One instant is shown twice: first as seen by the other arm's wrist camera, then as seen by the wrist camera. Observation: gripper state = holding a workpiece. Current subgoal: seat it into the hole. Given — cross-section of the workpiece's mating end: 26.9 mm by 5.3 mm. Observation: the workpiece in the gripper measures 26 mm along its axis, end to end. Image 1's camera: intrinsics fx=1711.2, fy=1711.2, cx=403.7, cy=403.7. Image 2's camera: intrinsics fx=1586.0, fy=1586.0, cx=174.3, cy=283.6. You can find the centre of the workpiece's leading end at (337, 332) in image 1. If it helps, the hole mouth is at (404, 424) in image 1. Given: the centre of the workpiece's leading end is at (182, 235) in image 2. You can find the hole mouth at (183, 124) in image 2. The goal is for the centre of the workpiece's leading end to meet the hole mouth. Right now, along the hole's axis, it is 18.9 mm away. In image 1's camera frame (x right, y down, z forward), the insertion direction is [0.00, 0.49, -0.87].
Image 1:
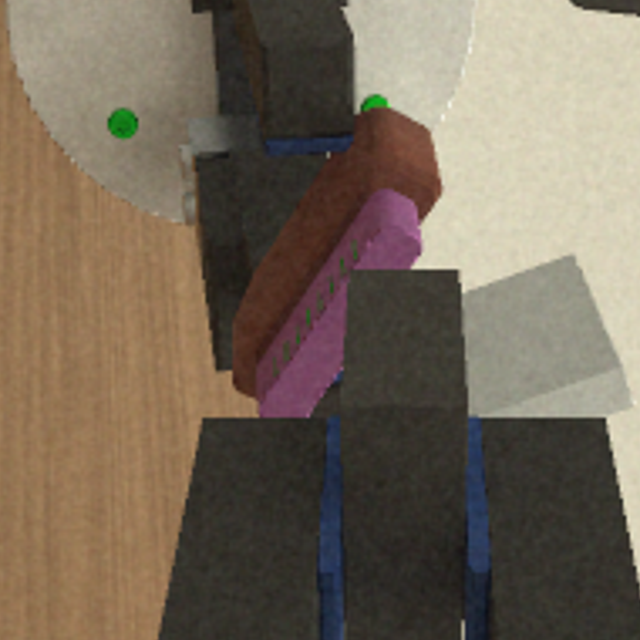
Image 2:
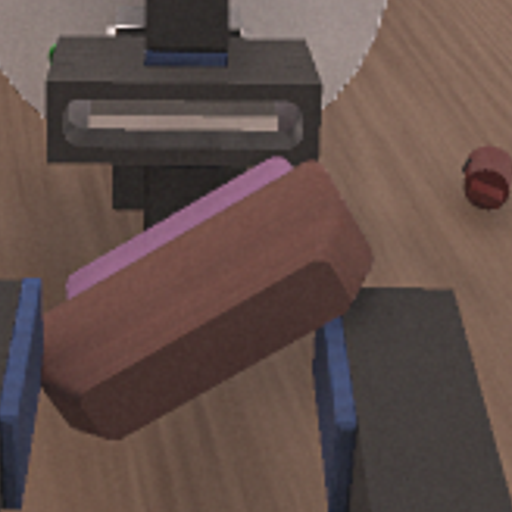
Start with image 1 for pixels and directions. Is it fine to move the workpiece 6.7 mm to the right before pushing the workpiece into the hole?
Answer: Not yet. Tilt the workpiece's tail end 5° to the right and 6° away from the viewer, pivoting on its leading end. Twist it 31° clockwise, as seen from its tail end. Then make that move, and guide it straight in.

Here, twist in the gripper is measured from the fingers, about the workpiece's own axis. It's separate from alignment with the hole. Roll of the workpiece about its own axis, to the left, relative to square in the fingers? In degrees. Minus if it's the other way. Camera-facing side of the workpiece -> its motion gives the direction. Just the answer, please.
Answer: -31
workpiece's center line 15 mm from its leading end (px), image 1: (331, 256)
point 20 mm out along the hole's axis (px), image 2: (185, 176)
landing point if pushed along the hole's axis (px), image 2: (180, 181)
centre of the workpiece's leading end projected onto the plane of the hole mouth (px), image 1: (330, 426)

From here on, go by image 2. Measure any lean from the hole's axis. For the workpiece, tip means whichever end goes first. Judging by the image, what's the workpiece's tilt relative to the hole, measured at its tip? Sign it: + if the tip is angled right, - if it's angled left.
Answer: -6°

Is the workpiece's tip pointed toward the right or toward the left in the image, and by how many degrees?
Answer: Toward the left, 6°

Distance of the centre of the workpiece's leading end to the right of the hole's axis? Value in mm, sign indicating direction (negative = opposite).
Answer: -0.5

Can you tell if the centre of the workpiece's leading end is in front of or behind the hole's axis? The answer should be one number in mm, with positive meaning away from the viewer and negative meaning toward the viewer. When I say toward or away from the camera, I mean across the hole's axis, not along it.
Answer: +6.7

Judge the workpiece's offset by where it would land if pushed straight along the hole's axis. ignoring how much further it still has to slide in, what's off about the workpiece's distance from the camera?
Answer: it's too far
